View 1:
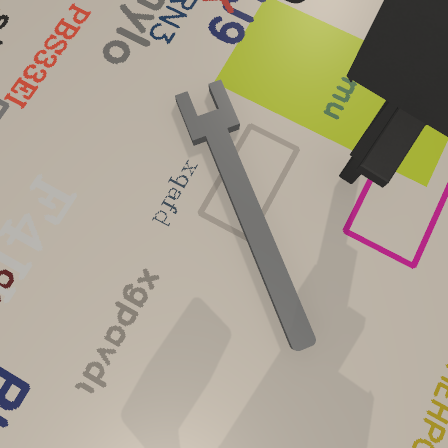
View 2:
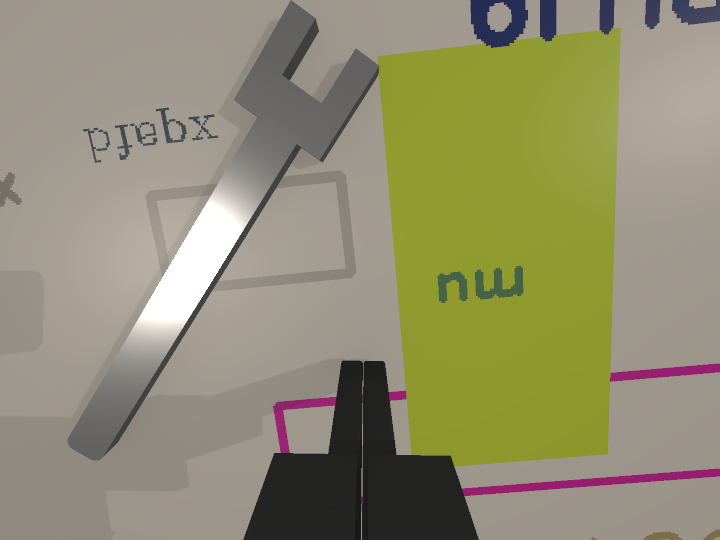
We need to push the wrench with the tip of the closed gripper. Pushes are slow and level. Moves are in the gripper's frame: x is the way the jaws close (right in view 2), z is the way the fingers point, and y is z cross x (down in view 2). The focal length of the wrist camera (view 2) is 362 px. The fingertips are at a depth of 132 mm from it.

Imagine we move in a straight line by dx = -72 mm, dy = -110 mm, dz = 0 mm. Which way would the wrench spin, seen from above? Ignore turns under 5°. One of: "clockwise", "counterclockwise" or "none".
counterclockwise
